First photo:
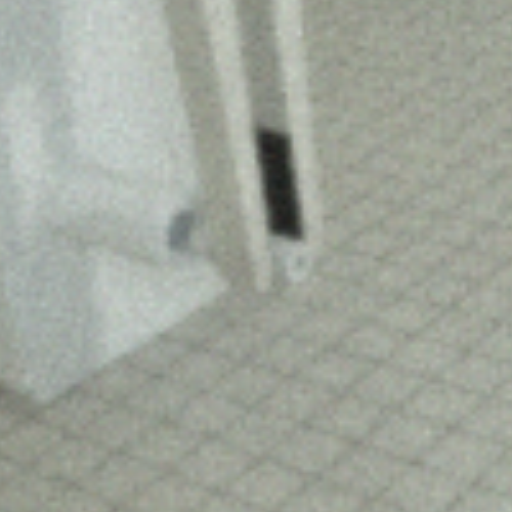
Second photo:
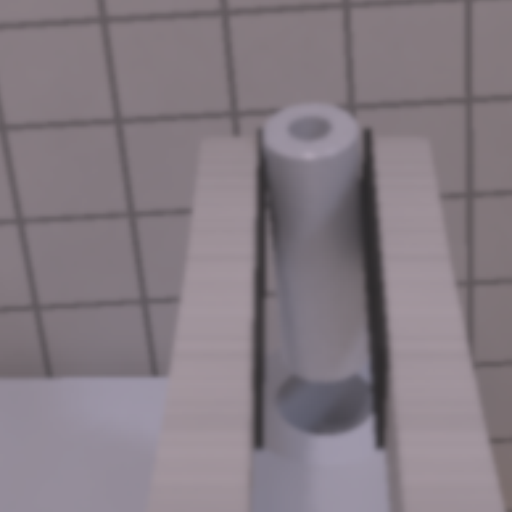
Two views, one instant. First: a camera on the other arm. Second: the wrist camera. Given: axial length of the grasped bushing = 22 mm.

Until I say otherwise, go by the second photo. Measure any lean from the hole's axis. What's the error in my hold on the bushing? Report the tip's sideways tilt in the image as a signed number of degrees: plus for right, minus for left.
3.3°

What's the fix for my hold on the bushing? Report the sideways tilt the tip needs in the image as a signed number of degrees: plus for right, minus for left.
-3.3°
